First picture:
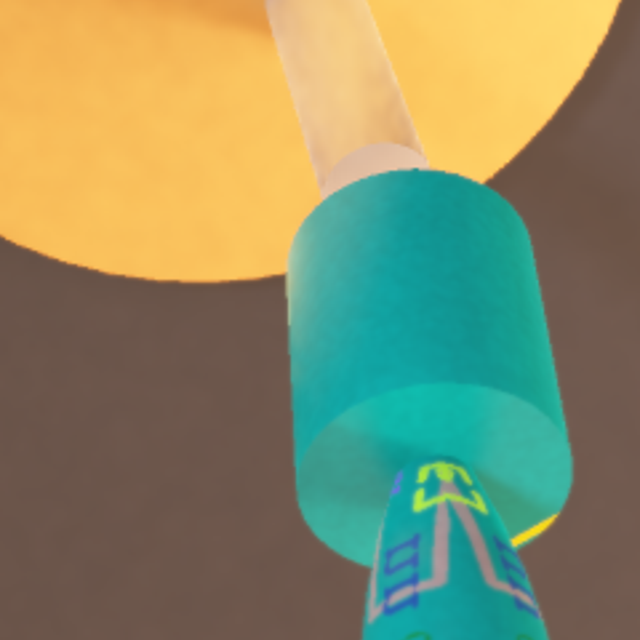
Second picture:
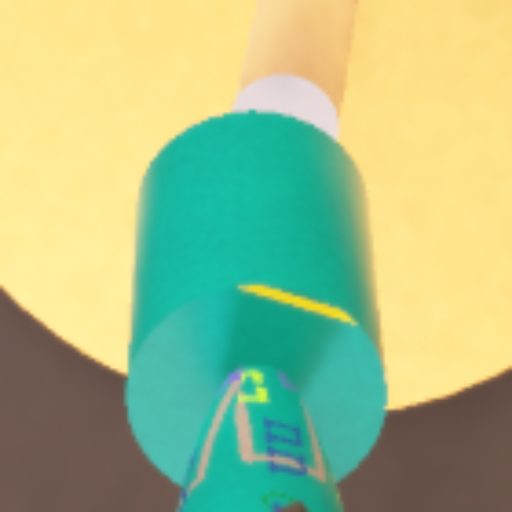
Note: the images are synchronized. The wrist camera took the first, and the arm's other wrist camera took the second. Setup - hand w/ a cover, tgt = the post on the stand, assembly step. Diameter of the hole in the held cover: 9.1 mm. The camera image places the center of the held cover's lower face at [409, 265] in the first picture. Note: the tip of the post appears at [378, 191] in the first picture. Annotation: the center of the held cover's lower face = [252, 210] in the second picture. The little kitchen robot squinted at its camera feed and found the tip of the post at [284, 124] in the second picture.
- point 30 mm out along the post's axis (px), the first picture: [467, 454]
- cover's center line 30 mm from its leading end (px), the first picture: [447, 593]
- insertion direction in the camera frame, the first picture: [-0.19, -0.66, 0.72]
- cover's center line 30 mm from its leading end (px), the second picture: [259, 490]
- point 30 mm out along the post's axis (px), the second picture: [243, 342]
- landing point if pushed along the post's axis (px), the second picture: [267, 133]
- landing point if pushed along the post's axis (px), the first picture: [377, 174]
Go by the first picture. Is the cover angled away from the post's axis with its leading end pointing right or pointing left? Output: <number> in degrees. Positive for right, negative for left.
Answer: 7.9
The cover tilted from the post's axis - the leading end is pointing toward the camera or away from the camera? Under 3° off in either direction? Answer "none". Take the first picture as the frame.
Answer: none
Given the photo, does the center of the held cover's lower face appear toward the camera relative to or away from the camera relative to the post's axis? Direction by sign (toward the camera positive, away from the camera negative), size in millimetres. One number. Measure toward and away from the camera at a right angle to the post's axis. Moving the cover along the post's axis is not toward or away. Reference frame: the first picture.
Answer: 1.5
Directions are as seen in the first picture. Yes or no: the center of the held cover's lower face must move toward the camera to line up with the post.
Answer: no
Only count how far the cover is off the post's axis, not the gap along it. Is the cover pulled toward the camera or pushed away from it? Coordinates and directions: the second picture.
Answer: pushed
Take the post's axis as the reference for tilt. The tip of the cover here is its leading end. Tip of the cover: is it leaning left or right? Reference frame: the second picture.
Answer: Left.
